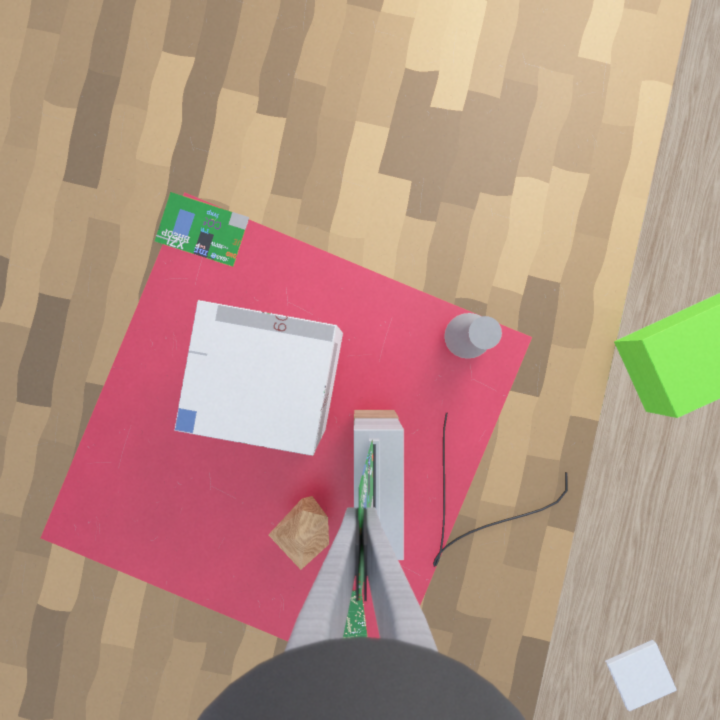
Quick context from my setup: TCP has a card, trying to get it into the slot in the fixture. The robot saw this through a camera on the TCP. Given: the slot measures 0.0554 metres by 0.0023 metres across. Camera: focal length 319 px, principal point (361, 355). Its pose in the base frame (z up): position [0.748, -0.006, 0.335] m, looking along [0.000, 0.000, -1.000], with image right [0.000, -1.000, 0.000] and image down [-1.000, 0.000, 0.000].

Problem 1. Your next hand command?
Tilt the card's rear end 6 deg right, pivoting on its tip. Shift the card 0.0011 m right and 0.0051 m farther from the camera. Then push it straight in.
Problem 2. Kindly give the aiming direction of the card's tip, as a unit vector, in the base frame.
[0.00, -0.11, -0.99]
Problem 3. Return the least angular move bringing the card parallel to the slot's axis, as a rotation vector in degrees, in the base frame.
[6, 0, 0]
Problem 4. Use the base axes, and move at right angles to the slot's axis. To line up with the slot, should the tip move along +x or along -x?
-x
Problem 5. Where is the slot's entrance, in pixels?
(374, 480)
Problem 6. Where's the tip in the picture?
(372, 475)
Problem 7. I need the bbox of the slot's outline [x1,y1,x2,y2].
[372, 444, 375, 517]
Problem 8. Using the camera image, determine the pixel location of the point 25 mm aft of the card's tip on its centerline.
(369, 490)
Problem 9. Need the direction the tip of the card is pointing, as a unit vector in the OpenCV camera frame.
[0.11, 0.00, 0.99]
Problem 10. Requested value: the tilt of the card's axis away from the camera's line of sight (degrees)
21
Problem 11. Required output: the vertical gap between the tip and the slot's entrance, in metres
0.0033
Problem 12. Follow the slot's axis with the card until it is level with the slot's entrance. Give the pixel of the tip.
(372, 474)
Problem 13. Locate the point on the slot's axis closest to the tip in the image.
(374, 482)
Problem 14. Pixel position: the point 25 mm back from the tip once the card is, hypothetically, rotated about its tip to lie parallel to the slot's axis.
(373, 490)
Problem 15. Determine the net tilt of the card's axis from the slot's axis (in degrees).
6
